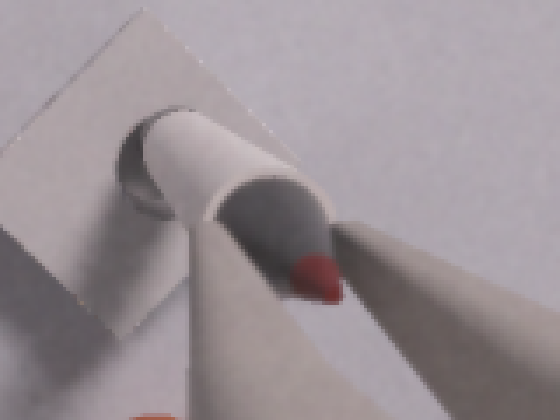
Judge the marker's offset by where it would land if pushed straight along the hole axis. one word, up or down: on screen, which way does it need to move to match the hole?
down
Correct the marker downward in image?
Yes
